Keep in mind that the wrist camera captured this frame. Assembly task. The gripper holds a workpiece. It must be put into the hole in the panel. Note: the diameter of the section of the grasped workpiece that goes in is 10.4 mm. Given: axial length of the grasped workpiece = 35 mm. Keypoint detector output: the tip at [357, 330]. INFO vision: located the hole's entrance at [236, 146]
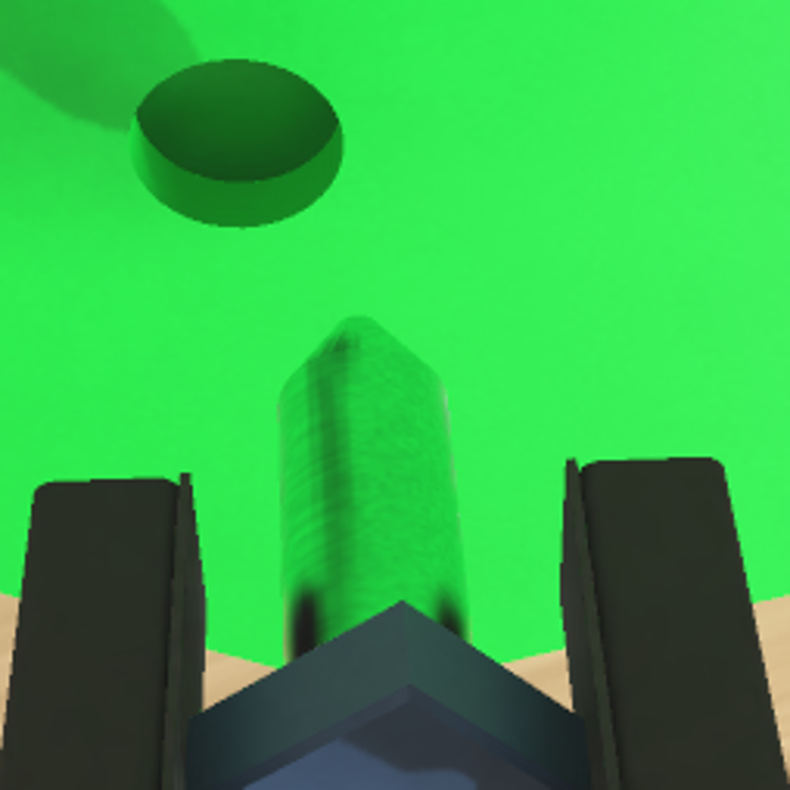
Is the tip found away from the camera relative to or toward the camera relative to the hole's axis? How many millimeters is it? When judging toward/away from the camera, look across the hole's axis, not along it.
Away, 8 mm
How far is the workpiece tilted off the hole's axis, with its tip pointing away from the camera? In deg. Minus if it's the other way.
-3
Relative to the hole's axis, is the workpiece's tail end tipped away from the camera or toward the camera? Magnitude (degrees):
Away, 3°
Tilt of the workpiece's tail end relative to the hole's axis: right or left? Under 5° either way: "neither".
neither
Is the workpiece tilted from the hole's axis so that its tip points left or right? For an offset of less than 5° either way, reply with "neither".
neither
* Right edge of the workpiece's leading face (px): [379, 330]
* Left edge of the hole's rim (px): [128, 146]
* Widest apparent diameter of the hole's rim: 215 px
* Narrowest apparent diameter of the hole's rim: 167 px
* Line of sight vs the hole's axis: 38°
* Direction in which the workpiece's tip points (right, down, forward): [-0.05, -0.68, 0.73]
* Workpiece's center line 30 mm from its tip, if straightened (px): [371, 726]
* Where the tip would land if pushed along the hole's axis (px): [354, 244]
